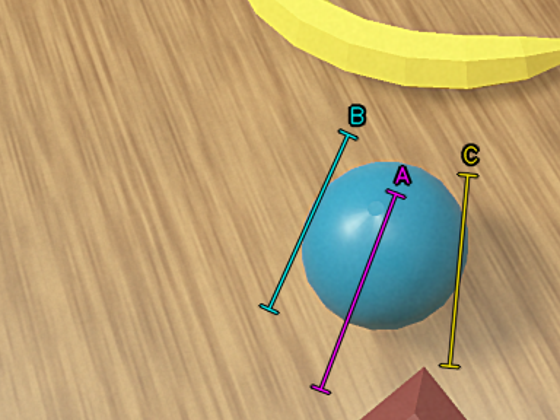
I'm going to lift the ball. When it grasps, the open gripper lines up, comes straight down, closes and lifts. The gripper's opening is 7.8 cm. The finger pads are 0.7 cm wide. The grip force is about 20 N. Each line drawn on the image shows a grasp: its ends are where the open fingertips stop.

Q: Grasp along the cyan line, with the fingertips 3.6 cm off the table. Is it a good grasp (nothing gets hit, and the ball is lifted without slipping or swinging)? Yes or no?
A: No
